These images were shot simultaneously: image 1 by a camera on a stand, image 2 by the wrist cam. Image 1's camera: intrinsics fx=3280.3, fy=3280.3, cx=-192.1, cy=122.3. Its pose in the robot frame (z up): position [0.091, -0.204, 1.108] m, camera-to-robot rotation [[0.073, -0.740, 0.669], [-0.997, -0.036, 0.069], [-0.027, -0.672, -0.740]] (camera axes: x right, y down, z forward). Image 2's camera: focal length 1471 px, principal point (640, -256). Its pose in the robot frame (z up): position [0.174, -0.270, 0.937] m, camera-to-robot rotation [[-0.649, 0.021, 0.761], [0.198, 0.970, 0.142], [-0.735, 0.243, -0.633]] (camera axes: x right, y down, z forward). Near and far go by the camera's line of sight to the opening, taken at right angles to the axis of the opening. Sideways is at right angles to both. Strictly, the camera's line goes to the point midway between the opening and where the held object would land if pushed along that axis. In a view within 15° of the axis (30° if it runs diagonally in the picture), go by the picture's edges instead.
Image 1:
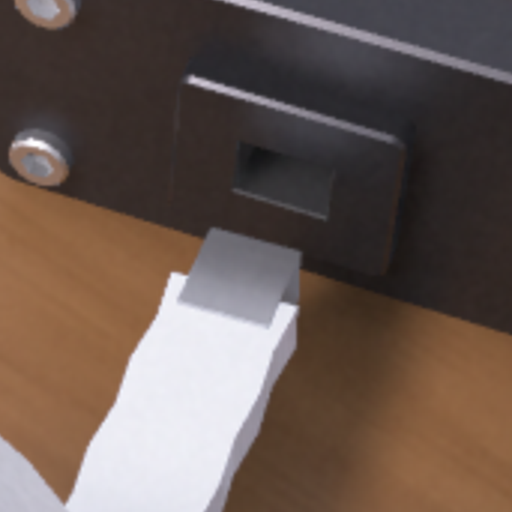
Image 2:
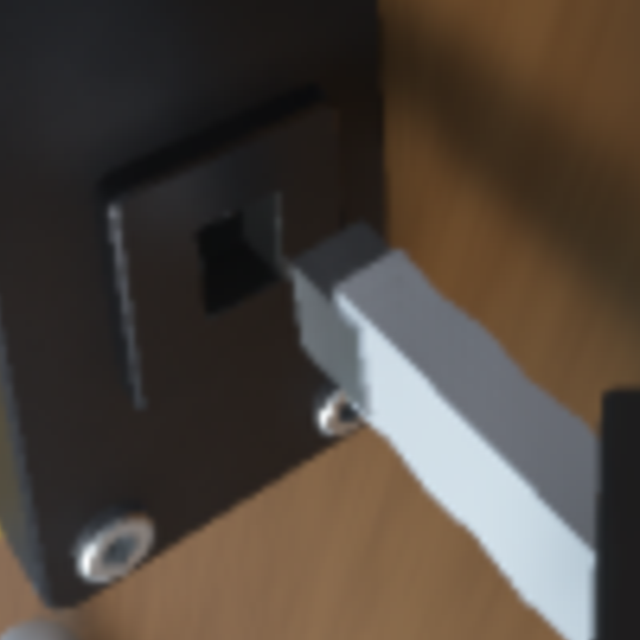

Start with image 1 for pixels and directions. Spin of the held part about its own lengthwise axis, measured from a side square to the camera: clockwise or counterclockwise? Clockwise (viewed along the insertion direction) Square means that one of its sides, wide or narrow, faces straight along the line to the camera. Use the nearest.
Counterclockwise
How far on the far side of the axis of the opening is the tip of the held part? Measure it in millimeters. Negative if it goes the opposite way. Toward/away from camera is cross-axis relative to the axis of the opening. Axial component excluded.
3
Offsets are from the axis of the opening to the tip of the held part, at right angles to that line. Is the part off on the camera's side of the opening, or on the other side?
the other side
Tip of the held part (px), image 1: (255, 261)
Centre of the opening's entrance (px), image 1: (282, 180)
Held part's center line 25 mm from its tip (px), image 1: (152, 486)
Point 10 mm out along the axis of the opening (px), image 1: (243, 265)
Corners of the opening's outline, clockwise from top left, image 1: (238, 142), (331, 170), (325, 218), (233, 190)
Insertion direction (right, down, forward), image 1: [0.41, -0.68, 0.61]
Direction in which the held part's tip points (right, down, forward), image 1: [0.41, -0.68, 0.61]
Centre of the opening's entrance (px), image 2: (241, 256)
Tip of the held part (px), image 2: (330, 280)
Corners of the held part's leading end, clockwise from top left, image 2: (288, 260), (360, 218), (369, 300), (299, 343)
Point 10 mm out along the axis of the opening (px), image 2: (314, 336)
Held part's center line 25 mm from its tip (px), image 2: (554, 511)
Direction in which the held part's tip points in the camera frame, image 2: [-0.68, -0.31, 0.67]
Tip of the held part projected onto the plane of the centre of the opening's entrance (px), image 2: (284, 233)
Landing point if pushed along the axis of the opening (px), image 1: (280, 208)
